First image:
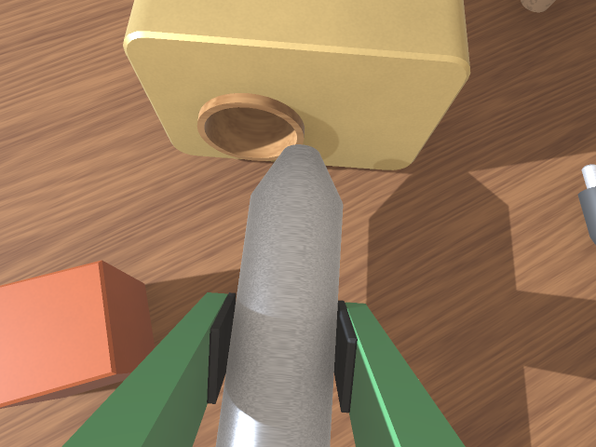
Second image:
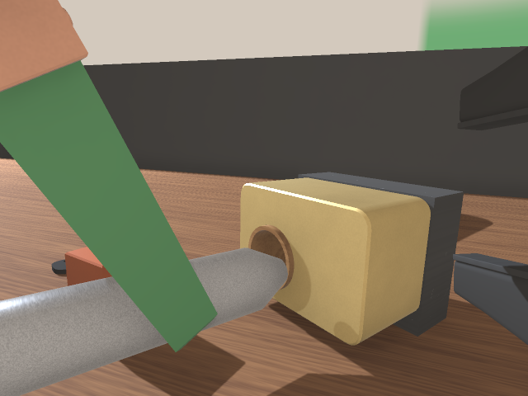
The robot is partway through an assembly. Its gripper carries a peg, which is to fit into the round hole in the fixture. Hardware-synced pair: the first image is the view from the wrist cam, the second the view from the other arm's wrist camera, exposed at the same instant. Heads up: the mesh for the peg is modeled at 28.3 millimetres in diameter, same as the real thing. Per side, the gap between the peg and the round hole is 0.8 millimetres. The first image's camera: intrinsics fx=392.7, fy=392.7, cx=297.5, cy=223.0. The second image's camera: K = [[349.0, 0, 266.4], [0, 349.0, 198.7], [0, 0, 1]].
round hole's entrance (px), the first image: [251, 135]

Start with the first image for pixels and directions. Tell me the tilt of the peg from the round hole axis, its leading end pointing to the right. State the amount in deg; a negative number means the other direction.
1

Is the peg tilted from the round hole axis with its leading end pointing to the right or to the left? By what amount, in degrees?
1 deg right
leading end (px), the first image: [301, 154]
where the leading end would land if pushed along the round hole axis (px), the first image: [302, 138]
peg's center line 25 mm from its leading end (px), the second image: [235, 283]
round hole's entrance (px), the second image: [267, 258]
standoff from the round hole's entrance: 5.7 mm
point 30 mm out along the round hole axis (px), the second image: [217, 271]
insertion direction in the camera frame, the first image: [0.06, -0.94, 0.33]
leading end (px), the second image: [279, 270]
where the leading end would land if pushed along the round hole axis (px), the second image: [288, 267]
